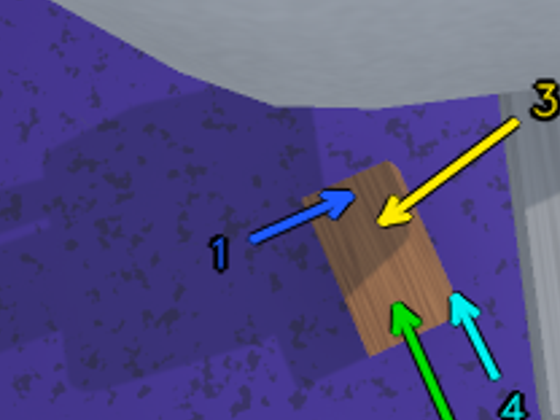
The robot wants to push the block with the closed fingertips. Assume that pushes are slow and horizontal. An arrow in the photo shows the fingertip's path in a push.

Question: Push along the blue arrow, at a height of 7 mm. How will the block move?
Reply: It slides, and turns clockwise by about 25° (seen from above).
